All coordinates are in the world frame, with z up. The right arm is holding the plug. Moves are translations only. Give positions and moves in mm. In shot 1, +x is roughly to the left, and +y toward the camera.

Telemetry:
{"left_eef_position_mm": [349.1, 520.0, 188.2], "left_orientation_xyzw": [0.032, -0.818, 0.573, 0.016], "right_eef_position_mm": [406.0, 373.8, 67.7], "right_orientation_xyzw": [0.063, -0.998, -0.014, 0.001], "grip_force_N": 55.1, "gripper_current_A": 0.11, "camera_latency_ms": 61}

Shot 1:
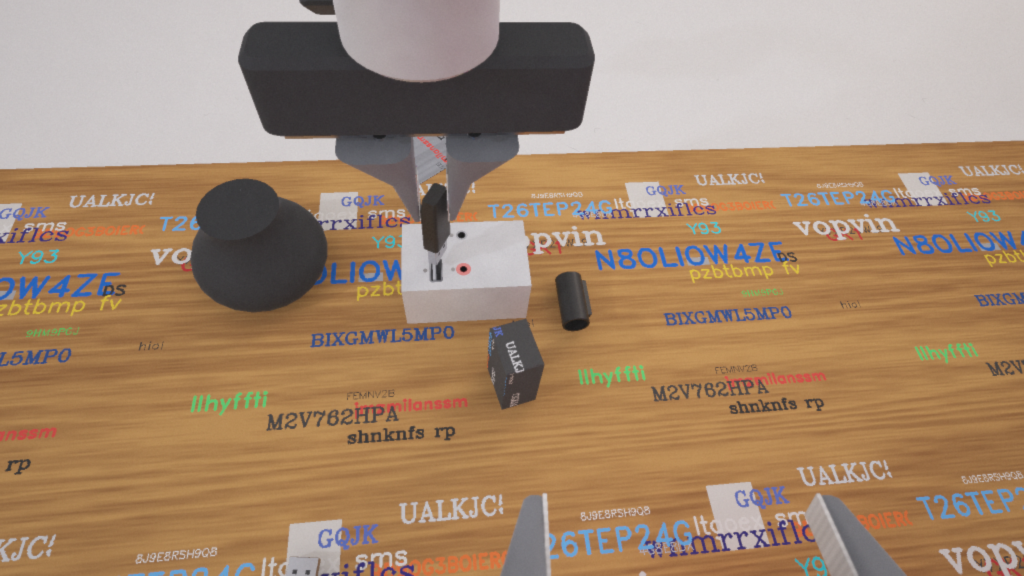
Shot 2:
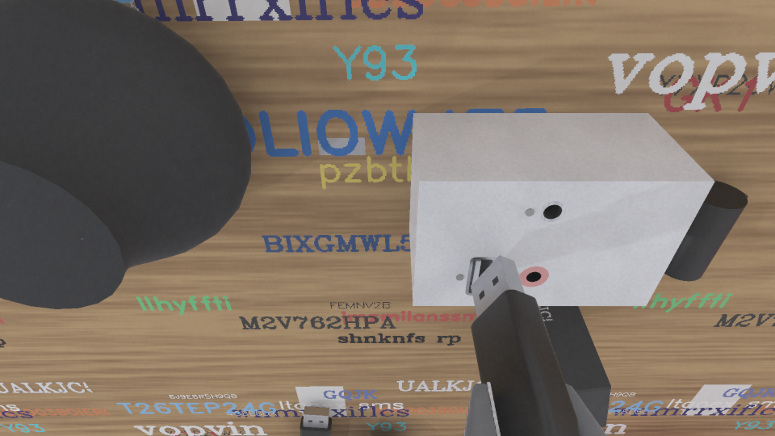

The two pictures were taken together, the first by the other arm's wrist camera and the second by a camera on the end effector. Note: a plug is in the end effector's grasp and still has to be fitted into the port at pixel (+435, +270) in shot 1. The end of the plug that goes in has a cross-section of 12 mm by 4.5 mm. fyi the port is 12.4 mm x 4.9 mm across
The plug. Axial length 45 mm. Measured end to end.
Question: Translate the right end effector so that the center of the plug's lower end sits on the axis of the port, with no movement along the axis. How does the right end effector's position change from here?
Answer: [0.6, 6.1, 0.0]

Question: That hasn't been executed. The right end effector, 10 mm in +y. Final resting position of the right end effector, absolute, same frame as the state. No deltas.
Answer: [406.0, 383.8, 67.7]
